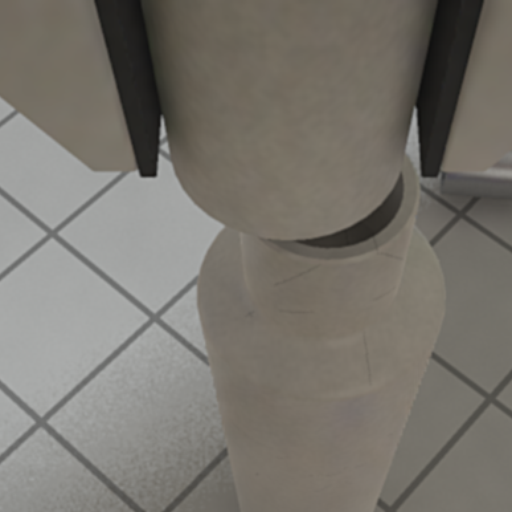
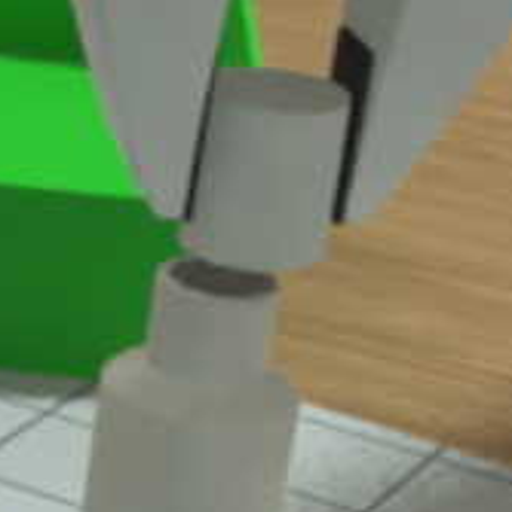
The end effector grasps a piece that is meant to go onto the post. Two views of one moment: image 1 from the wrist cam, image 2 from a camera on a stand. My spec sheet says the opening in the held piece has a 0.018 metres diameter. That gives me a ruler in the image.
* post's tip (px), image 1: [328, 184]
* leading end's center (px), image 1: [287, 144]
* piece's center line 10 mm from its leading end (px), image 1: [288, 41]
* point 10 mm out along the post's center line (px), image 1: [334, 96]
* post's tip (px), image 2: [219, 277]
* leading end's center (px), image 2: [250, 245]
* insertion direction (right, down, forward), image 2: [-0.08, 0.85, 0.51]
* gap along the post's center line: 4.8 mm
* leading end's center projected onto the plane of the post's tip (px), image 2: [245, 277]
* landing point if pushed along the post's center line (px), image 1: [287, 183]
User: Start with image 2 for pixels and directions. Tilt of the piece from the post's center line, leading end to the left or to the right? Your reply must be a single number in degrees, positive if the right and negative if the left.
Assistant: +1
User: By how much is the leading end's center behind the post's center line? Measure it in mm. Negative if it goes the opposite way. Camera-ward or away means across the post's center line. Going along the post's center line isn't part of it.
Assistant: +1.2
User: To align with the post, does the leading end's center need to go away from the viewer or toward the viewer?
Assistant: toward
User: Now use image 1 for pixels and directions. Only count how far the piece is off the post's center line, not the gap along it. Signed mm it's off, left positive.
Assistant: 3.9 mm
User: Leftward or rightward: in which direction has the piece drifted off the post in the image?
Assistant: Leftward
